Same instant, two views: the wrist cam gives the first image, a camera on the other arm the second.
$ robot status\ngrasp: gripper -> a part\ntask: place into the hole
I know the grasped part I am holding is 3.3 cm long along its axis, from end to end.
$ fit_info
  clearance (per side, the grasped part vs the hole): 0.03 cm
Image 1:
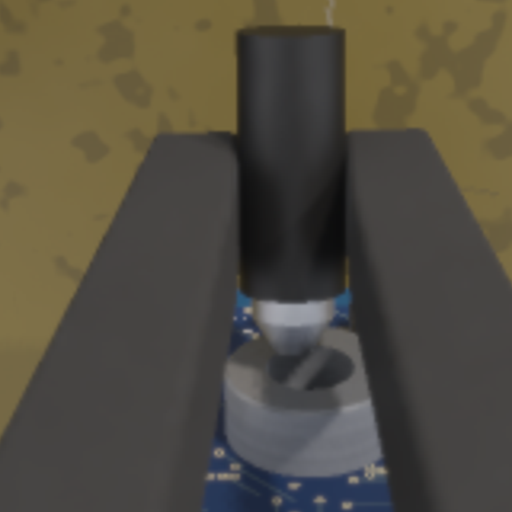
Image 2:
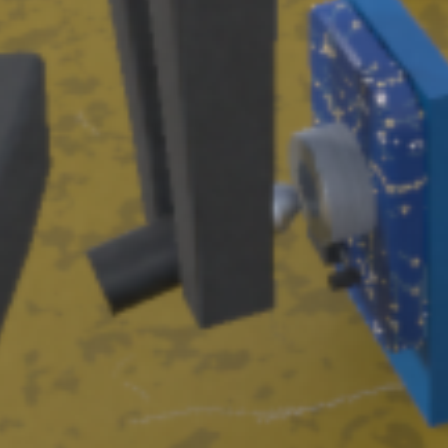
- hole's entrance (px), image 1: (310, 366)
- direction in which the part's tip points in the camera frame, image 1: [0.02, 0.99, 0.17]
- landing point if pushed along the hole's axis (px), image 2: (312, 191)
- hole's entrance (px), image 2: (308, 189)
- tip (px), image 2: (297, 196)
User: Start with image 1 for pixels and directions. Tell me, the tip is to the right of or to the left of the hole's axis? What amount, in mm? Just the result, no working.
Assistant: 1.8 mm left
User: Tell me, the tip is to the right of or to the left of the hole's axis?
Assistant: left
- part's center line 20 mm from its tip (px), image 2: (178, 248)
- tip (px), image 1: (293, 350)
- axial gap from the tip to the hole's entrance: 2.5 mm
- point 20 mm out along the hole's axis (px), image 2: (186, 222)
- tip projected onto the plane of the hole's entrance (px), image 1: (293, 371)
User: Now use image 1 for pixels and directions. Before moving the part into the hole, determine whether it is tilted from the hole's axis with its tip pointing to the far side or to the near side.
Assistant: near side
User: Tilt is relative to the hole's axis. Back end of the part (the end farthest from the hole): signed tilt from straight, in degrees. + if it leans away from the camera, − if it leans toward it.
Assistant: 12°
